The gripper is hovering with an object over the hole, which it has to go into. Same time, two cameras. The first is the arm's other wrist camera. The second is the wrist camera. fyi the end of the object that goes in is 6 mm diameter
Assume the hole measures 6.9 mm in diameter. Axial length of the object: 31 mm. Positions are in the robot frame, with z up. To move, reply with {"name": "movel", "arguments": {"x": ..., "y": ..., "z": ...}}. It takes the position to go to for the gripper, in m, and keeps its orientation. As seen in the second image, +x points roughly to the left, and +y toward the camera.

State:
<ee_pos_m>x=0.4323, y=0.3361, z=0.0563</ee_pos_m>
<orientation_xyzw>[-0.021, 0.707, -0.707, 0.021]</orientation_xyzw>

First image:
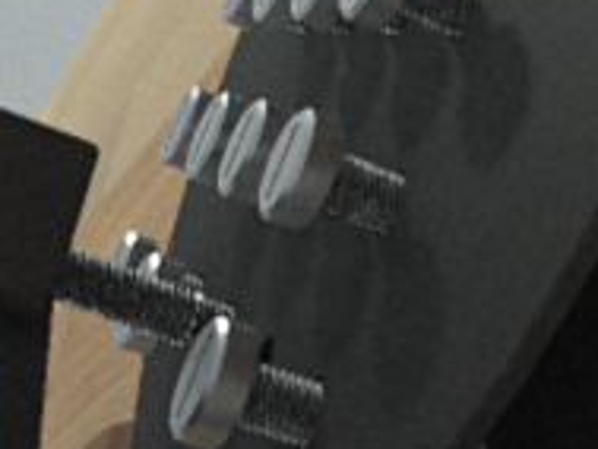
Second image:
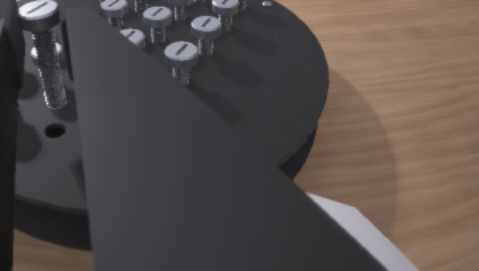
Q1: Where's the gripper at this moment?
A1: x=0.4323, y=0.3361, z=0.0563
